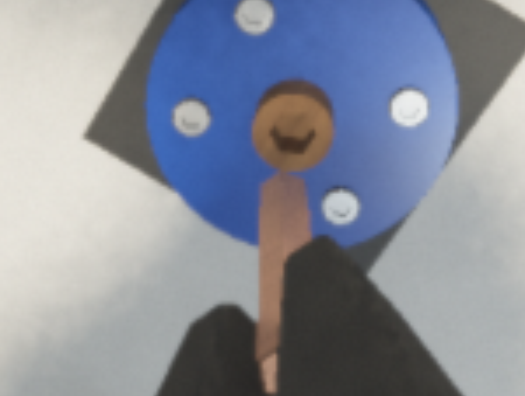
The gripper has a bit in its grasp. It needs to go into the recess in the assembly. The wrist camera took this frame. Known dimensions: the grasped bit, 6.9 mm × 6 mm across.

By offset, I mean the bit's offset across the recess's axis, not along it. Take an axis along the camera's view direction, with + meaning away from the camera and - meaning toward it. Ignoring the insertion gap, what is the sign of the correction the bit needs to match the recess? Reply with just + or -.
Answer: +

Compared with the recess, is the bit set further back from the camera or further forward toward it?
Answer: Further forward

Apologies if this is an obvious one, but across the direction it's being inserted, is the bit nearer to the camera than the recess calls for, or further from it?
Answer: nearer

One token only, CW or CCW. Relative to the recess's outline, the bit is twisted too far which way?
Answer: CW

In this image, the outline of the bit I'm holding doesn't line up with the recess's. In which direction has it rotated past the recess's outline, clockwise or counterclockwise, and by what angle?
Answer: Clockwise, 20°.

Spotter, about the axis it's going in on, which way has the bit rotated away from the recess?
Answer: Clockwise

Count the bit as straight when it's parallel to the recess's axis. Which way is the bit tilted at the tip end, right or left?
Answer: Left

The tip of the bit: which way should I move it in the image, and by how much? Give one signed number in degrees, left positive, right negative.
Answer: -3°
